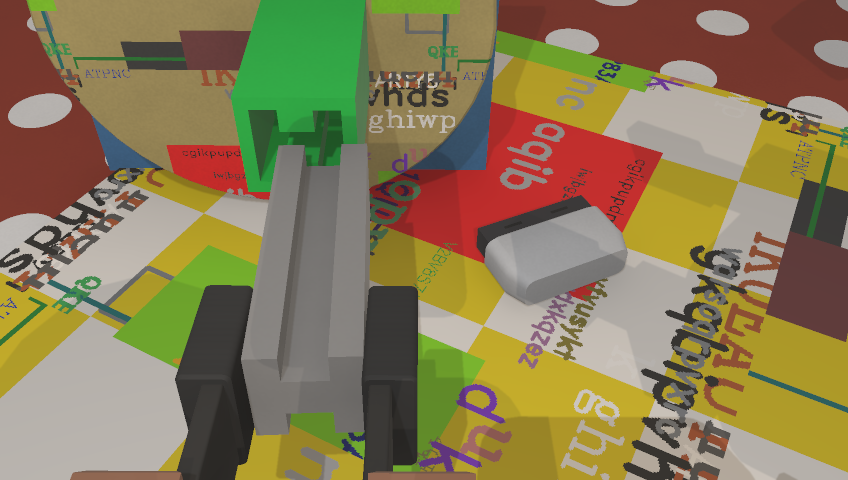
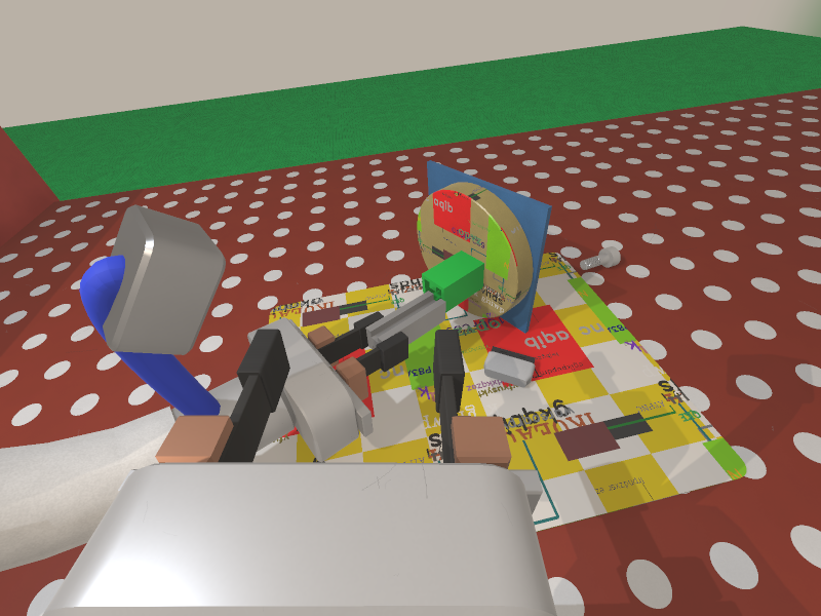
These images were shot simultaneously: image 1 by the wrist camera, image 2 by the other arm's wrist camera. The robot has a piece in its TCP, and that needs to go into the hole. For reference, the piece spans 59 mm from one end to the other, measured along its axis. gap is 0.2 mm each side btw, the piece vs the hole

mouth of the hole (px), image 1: [299, 147]
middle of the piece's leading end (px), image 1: [326, 180]
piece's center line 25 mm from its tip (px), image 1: [319, 256]
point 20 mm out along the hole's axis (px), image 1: [287, 211]
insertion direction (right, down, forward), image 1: [0.00, -0.69, 0.72]
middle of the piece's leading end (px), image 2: [436, 305]
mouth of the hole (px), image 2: [433, 293]
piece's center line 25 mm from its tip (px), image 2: [412, 320]
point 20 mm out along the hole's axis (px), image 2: [412, 306]
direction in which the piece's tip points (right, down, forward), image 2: [0.75, -0.45, 0.49]
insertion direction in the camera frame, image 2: [0.77, -0.49, 0.41]
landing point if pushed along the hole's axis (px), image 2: [438, 304]
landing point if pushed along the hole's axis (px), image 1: [326, 176]
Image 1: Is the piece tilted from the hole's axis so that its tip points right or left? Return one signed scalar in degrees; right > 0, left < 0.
-1
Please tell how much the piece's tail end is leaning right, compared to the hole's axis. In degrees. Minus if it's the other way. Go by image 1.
1
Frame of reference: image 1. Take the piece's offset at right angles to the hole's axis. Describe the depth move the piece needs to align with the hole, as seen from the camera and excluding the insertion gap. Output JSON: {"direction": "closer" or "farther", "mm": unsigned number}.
{"direction": "closer", "mm": 6.6}
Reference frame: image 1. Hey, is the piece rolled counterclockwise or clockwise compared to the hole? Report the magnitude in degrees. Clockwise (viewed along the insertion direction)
0°
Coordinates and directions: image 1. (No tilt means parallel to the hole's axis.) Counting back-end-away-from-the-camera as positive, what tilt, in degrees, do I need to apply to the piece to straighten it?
5 degrees
